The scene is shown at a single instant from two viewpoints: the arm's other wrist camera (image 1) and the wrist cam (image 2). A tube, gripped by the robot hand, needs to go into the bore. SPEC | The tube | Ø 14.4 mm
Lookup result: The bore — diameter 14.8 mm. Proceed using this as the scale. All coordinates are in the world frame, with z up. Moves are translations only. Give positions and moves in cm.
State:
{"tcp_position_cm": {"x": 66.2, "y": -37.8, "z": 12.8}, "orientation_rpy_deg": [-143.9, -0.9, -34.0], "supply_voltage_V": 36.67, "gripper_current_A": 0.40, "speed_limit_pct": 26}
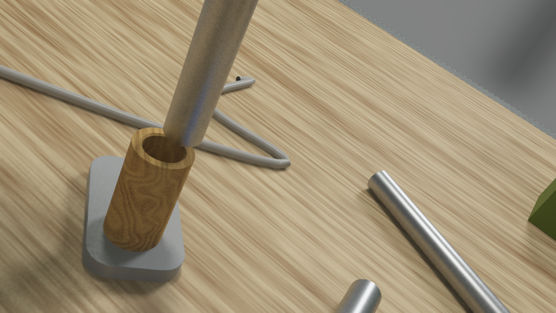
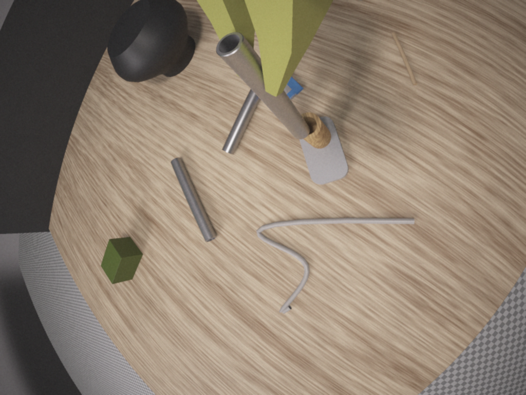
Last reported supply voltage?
36.67 V

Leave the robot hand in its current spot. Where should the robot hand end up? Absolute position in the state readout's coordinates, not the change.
{"x": 66.2, "y": -37.8, "z": 12.8}
